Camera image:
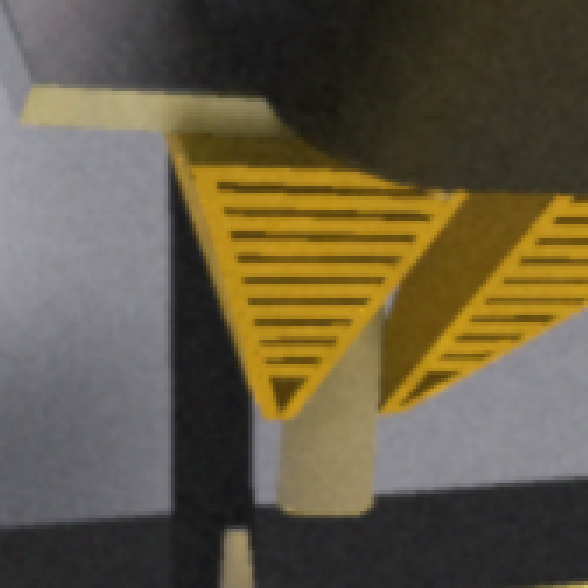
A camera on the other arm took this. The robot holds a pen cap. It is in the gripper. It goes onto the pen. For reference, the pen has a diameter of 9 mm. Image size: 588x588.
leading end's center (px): [324, 506]
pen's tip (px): [236, 530]
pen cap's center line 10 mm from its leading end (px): [329, 430]
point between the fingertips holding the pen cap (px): [328, 401]
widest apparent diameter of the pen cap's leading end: 96 px
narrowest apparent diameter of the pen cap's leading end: 17 px
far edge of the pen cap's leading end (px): [323, 497]
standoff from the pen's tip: 3.5 mm
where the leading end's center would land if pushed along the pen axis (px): [324, 532]
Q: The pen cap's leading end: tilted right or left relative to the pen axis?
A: left
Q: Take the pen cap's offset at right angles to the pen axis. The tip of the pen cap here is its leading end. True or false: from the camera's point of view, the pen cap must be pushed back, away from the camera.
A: True
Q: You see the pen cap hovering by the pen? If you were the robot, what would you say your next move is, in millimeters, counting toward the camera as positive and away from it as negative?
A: -4.7 mm
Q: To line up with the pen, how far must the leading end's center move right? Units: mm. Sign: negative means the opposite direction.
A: -11.1
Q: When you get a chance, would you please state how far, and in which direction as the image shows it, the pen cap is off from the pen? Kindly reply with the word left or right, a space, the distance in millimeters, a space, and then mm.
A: right 11.1 mm
